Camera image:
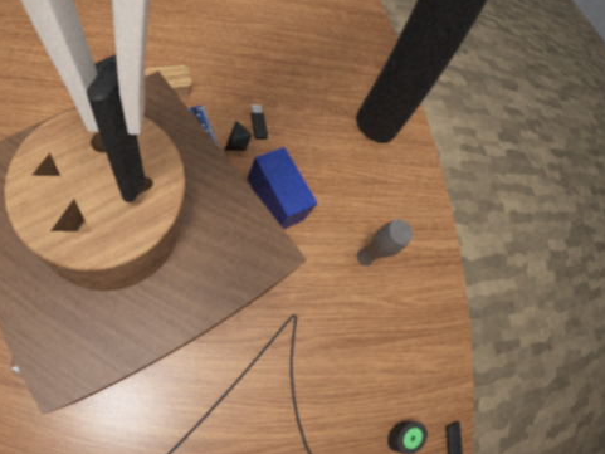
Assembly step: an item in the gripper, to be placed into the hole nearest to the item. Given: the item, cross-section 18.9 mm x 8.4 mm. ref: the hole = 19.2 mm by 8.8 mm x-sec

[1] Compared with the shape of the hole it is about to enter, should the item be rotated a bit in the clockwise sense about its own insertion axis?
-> Yes

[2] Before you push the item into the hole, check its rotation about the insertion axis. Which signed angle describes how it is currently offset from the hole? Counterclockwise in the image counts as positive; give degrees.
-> +35°

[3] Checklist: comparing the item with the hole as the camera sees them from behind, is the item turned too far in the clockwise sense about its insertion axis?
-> No

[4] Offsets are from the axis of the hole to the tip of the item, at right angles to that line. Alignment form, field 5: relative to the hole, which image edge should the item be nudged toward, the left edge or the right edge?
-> Right edge

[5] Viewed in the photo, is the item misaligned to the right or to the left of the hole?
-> Left

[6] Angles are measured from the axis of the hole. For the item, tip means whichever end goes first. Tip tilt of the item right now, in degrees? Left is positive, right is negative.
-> -3°

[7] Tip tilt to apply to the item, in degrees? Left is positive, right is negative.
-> +3°

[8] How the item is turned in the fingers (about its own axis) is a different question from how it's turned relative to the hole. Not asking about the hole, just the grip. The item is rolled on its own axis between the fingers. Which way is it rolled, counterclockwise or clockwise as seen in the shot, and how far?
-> Clockwise, 19°

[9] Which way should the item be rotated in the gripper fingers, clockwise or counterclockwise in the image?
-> Counterclockwise

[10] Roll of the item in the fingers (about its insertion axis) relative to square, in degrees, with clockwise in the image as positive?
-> 19°

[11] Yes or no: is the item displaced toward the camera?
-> Yes

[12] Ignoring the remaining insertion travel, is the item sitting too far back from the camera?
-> No.
